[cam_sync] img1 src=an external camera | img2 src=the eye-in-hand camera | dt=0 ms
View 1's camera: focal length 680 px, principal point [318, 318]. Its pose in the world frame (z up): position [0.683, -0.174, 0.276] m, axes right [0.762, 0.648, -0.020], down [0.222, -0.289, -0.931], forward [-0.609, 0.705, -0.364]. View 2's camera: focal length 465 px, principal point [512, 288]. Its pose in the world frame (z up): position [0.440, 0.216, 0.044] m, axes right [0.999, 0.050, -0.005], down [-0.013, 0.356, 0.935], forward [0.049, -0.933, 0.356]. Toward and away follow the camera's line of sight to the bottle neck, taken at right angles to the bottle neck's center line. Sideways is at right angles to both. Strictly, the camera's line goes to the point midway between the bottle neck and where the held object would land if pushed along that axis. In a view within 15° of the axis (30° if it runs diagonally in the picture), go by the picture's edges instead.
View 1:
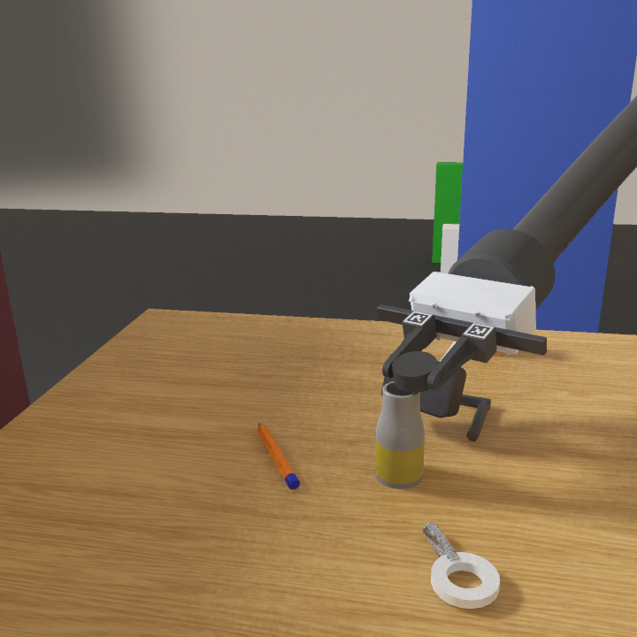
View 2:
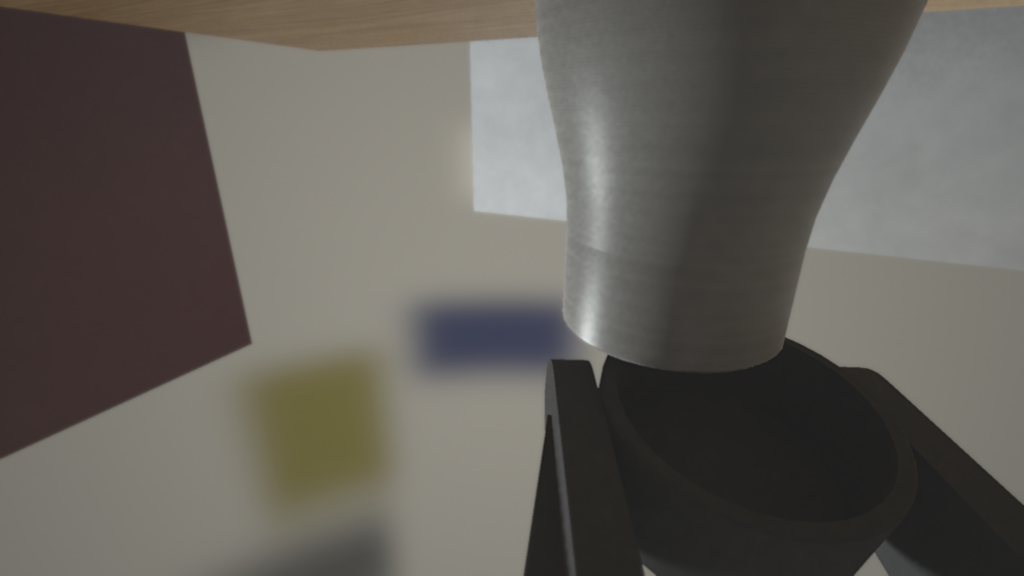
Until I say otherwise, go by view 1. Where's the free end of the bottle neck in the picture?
[401, 388]

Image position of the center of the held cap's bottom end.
[416, 379]

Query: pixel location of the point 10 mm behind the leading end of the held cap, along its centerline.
[414, 367]

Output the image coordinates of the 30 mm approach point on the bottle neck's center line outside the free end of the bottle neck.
[402, 347]

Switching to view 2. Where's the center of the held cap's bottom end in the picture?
[745, 399]

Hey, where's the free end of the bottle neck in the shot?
[665, 321]

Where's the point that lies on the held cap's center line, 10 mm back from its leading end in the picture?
[717, 461]

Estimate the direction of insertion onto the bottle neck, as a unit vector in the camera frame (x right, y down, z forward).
[0.01, -0.93, -0.36]

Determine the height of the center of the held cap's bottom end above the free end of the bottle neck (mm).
4.4 mm

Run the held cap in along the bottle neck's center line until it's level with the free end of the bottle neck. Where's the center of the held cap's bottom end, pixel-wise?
[753, 362]

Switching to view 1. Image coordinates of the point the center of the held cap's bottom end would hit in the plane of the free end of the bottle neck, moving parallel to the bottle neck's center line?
[416, 385]

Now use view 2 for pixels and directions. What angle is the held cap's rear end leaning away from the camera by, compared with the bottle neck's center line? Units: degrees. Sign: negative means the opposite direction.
+10

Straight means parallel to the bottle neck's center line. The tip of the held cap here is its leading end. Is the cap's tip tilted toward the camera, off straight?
Yes.

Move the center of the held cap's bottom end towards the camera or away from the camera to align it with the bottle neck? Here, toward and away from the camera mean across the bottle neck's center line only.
Away

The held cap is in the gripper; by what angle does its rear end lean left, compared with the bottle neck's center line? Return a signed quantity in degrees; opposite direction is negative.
+7

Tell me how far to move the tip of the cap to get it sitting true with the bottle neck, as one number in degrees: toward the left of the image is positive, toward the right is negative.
7°
